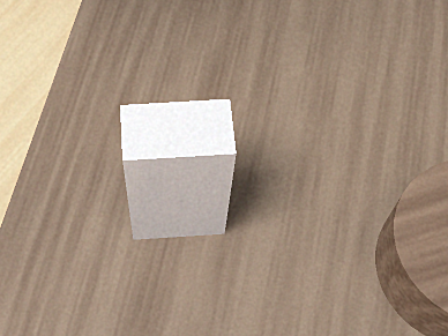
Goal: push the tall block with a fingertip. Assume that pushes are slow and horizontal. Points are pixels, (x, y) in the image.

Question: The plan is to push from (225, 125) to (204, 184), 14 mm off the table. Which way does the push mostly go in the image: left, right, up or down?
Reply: down

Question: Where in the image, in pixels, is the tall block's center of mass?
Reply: (177, 175)

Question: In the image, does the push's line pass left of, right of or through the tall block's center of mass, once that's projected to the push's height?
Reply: Right of it

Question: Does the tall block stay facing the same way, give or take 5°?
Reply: No.
